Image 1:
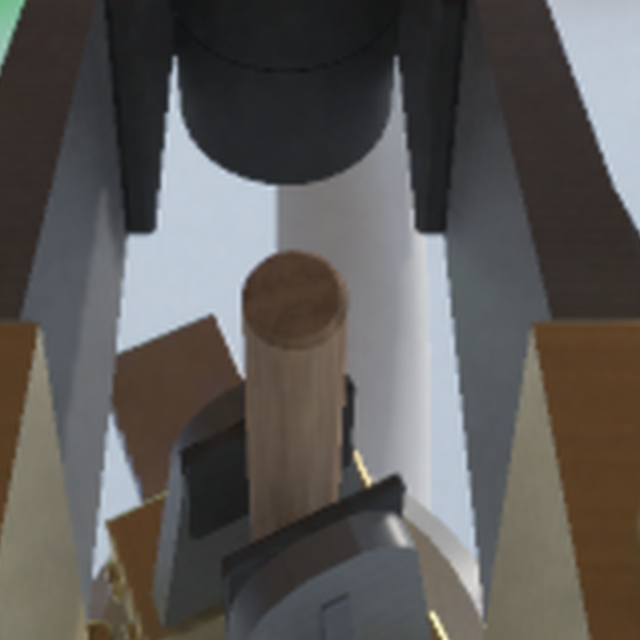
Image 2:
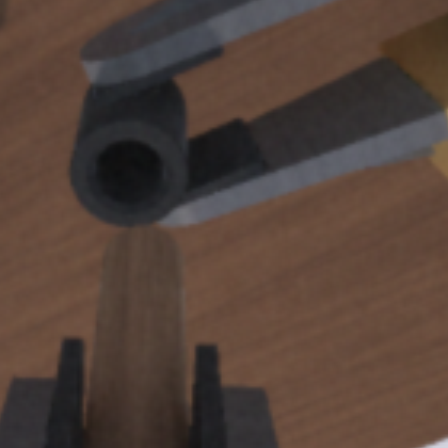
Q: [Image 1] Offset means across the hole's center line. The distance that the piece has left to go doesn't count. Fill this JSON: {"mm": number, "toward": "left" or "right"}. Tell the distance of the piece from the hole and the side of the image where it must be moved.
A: {"mm": 1, "toward": "left"}

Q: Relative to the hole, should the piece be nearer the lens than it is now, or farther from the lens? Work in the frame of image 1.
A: Farther
